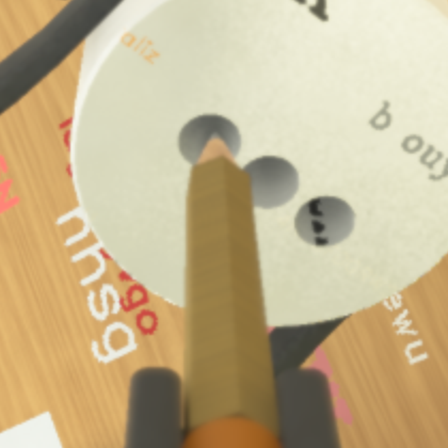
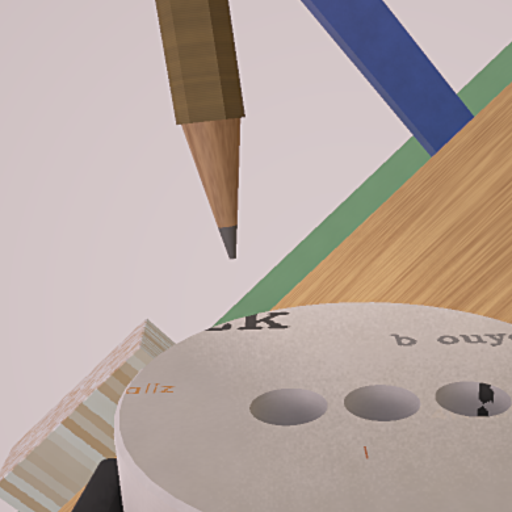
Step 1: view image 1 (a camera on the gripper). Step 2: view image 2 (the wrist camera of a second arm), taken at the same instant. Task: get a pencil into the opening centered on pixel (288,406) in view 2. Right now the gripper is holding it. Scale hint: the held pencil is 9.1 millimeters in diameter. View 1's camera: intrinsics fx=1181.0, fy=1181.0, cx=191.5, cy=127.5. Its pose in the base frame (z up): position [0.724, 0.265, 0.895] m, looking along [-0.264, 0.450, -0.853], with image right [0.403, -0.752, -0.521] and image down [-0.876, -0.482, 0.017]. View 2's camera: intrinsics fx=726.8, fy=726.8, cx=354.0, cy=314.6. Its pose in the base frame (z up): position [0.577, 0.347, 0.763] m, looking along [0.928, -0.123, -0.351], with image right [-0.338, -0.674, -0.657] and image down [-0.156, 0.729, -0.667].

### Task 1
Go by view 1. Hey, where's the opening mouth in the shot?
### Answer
(209, 142)

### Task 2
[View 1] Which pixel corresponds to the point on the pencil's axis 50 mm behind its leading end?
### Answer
(223, 301)

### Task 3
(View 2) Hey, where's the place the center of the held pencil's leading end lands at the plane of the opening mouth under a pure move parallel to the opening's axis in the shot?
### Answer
(239, 378)

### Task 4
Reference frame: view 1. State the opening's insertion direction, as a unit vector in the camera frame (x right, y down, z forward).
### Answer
[-0.01, -0.49, 0.87]

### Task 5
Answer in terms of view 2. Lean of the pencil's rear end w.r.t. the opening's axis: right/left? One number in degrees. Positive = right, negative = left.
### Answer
-5.8

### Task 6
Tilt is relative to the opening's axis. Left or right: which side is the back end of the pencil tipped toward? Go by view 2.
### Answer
Left

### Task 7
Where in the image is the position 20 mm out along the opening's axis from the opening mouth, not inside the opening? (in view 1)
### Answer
(213, 208)

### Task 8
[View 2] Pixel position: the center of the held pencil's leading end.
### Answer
(232, 258)

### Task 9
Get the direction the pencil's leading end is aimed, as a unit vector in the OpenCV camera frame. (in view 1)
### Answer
[0.00, -0.35, 0.94]

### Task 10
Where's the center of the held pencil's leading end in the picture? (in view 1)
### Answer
(215, 136)

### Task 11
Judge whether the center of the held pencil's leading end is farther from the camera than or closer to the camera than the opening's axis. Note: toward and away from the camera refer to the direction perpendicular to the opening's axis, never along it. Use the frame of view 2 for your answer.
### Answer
farther

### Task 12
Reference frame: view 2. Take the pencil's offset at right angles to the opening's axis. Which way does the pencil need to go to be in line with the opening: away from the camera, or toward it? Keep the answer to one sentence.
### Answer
It needs to go toward the camera.

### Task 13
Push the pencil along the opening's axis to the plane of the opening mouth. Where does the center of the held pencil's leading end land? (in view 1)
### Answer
(211, 79)

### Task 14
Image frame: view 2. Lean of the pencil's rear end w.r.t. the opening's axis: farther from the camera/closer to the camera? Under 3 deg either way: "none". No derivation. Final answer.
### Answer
farther

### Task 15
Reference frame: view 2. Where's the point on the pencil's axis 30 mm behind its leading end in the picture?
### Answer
(196, 29)

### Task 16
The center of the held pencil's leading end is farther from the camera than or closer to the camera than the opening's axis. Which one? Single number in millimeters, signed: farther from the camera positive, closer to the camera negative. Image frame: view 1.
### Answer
-11.7

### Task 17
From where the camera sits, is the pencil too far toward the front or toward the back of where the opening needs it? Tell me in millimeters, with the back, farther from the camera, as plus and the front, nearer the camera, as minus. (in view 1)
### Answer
-11.7 mm

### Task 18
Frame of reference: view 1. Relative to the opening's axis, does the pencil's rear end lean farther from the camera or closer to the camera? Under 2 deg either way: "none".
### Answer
closer
